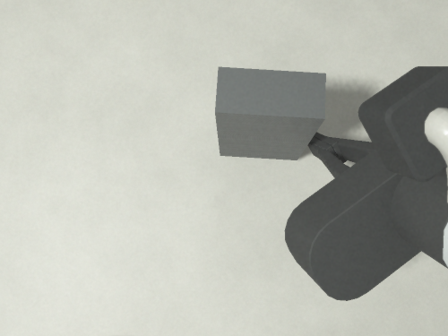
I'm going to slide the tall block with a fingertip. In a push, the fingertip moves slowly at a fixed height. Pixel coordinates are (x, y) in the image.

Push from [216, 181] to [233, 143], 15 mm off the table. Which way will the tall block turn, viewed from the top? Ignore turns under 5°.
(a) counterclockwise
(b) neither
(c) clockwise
c
